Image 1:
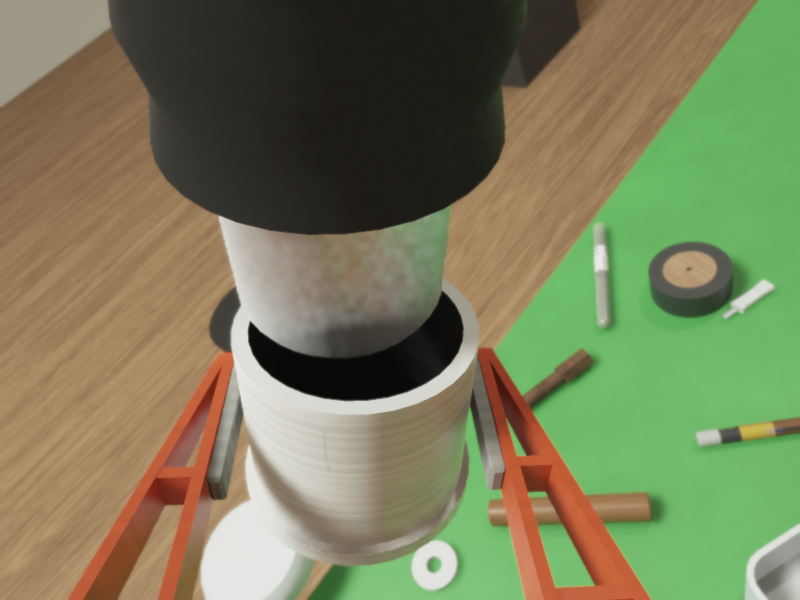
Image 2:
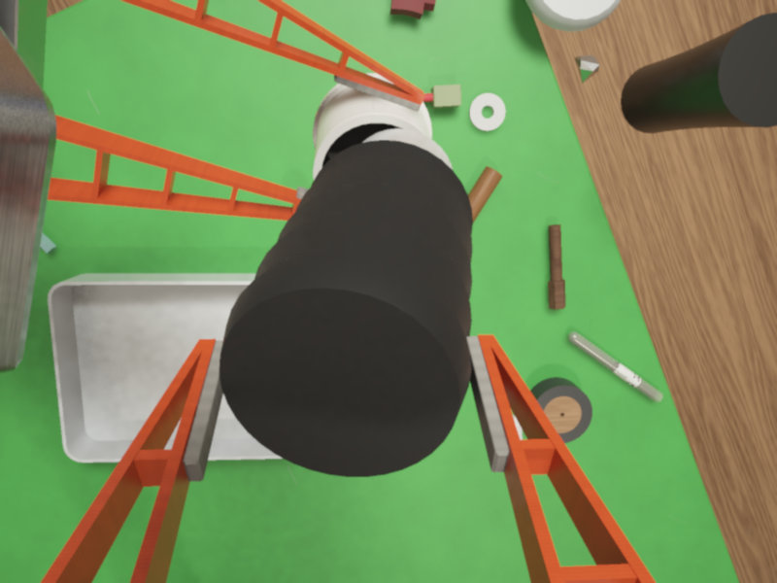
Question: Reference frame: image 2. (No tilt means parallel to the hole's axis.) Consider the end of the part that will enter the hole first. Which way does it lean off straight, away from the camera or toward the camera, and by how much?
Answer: Away from the camera, 6.1°
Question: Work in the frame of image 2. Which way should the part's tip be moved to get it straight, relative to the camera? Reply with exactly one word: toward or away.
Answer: toward
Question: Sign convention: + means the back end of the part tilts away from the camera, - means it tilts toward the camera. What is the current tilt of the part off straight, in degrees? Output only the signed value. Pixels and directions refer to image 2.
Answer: -6.1
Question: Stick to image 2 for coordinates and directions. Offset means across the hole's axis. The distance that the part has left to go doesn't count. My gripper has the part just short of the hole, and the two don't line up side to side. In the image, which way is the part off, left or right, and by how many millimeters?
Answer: Right, 7 mm
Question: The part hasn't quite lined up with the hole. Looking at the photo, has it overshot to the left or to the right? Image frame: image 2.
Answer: It has overshot to the right.
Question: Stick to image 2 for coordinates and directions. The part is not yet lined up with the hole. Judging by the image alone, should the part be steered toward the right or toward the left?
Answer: Toward the left
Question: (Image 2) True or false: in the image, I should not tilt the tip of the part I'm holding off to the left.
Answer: False
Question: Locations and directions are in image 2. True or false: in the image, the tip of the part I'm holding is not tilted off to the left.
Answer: True
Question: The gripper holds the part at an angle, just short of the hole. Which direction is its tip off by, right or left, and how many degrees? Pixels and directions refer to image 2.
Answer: Right, 9.8 degrees
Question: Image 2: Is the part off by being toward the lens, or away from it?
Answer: Away from the lens, 1 mm.
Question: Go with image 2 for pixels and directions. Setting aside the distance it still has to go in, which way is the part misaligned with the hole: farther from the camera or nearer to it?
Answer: Farther
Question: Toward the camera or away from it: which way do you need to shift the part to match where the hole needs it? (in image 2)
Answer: Toward
